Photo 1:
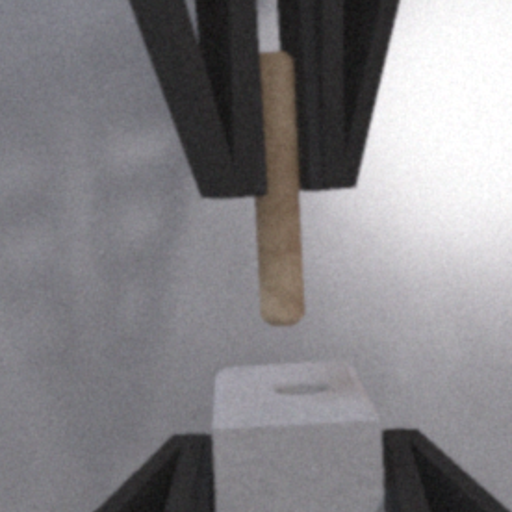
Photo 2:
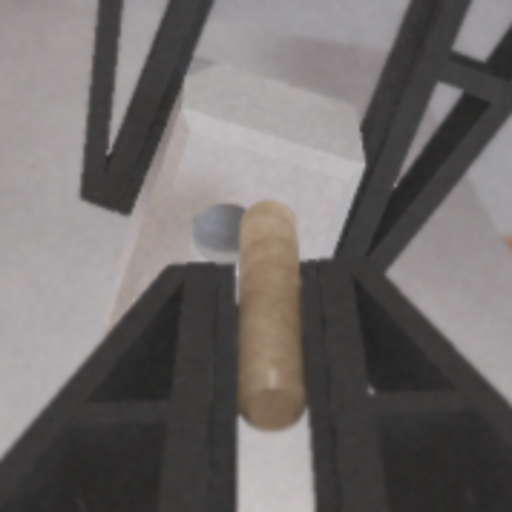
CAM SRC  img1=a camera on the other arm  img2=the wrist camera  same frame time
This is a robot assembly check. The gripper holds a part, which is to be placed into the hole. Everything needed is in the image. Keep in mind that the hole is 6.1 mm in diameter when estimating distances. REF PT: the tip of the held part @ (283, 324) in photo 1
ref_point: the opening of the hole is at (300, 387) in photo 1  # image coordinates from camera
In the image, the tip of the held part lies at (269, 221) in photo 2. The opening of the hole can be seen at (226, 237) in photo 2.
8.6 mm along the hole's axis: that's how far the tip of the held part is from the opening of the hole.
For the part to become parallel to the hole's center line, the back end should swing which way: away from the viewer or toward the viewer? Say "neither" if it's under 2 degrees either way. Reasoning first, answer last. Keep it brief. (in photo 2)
If it were straight, the part would be seen about 25° from end-on
It's seen about 25° from end-on
Its back end leans 25 - 25 = 0°
=> neither
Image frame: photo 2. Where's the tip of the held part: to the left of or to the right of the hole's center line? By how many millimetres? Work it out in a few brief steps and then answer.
Tip at (269, 221), hole at (226, 237)
Gap along the axis ≈ 8.6 mm
Pushed straight in, it lands at (268, 180)
Its miss has a component of 41.2 px to the right
Scale that way ≈ 11.02 px/mm
Offset = 41.2 / 11.02 = 3.7 mm
=> 3.7 mm right
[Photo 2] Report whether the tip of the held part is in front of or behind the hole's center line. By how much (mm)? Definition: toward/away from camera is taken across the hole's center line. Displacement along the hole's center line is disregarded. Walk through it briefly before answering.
Photo 2: tip at (269, 221), hole at (226, 237)
Photo 1: tip at (283, 324), hole at (300, 387)
Let g be the gap along the axis, d the offset away from photo 2's camera, and s the offset to the right in photo 2
s ≈ 3.7 mm
In photo 2 it looks -1.4 mm out along the axis: 0.43 g + 0.9 d - 0.03 s = -1.4
In photo 1 it looks 6.7 mm out along the axis: 0.97 g + 0.23 d - 0.08 s = 6.7
Solving: g = 8.5 mm, d = -5.5 mm
=> 5.5 mm in front
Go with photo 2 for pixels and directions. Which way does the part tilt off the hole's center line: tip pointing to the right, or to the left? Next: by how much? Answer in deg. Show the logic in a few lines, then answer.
Tip at (269, 221)
20 mm back along its center line: (270, 341)
If it were straight, that would be at (270, 341)
The difference has a component of 0.0 px to the left
At about 13.69 px/mm, that's 0.0 / 13.69 = 0.0 mm
Its back end leans asin(0.0 / 20) = 0° that way
=> 0 degrees
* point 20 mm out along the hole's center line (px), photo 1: (292, 212)
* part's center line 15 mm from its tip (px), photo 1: (276, 184)
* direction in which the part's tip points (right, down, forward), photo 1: [0.05, 1.00, 0.07]
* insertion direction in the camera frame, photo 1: [0.05, 1.00, 0.07]
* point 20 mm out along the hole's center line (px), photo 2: (221, 349)
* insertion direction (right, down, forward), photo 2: [0.02, -0.21, 0.98]
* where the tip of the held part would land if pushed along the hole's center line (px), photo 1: (287, 402)
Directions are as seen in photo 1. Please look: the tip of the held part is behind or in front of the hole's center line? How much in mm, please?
6.6 mm in front
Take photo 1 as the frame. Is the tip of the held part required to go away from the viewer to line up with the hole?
yes
